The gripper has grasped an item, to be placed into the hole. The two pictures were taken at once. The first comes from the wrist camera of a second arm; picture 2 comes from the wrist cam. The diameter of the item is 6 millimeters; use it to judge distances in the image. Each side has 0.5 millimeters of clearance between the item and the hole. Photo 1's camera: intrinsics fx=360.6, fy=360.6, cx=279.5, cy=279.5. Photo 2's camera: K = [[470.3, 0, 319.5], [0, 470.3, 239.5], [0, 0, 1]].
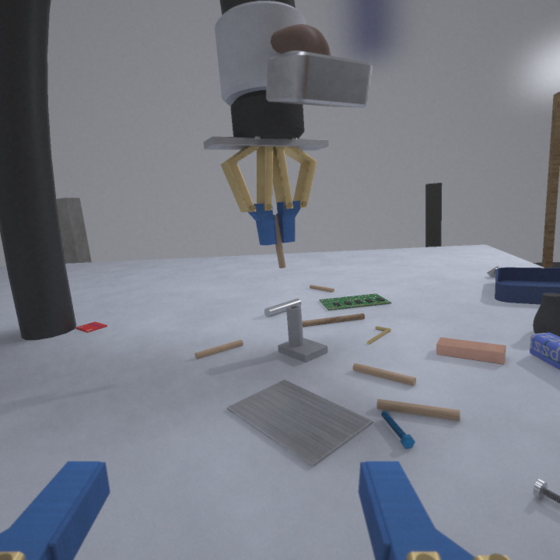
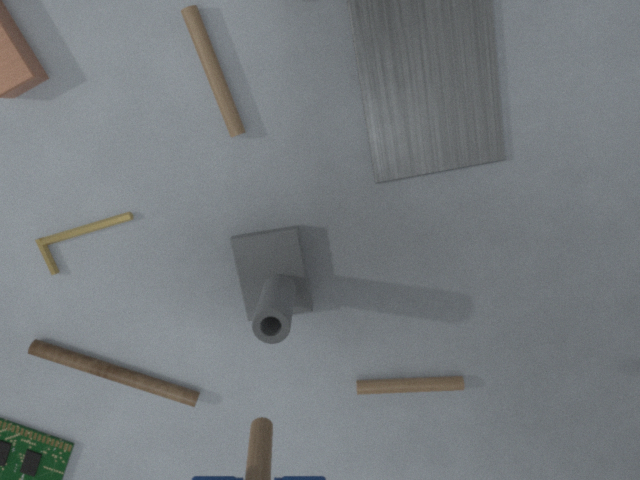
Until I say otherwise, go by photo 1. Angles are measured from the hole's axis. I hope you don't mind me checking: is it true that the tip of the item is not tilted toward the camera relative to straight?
No

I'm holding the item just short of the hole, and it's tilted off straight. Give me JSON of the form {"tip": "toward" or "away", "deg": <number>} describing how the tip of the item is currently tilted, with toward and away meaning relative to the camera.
{"tip": "toward", "deg": 2}

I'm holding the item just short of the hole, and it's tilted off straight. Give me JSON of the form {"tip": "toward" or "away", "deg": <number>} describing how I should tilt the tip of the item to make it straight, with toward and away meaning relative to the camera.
{"tip": "away", "deg": 2}

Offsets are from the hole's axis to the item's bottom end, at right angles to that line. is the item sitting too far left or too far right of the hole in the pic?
too far left

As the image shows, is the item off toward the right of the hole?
No

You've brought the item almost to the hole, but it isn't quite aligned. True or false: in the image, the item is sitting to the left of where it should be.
True

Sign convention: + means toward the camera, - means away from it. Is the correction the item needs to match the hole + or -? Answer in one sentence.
The correction is +.

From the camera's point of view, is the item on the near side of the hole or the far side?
The far side.

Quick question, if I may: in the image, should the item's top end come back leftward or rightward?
It should come back 5° rightward.

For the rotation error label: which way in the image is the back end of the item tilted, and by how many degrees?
Left, 5°

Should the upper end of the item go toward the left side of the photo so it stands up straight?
No
